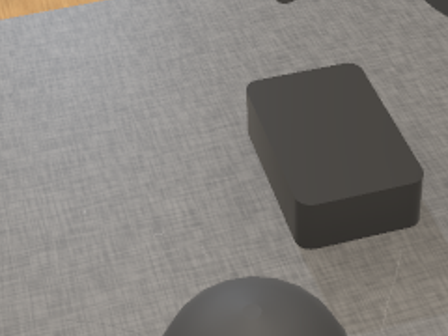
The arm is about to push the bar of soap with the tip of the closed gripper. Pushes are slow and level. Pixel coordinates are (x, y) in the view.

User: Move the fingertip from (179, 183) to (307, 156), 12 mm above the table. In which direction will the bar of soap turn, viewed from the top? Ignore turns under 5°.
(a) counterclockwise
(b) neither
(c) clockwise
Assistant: b

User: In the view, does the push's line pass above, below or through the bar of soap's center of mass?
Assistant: Through it

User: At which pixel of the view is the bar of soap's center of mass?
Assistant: (330, 150)

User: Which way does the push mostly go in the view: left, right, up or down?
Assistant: right
